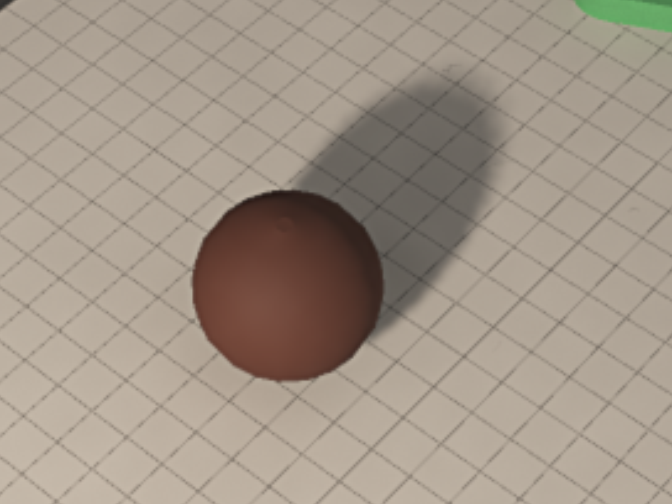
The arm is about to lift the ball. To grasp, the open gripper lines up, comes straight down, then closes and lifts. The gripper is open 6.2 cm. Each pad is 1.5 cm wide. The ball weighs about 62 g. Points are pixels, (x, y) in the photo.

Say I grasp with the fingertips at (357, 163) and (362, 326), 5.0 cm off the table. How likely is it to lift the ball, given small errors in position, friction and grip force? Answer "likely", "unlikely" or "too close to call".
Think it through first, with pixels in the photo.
Way in: clear.
The fingers overlap it by 0.4 cm from their tips.
They meet a corner or a slope.
That's too steep for friction to hold.
Answer: unlikely
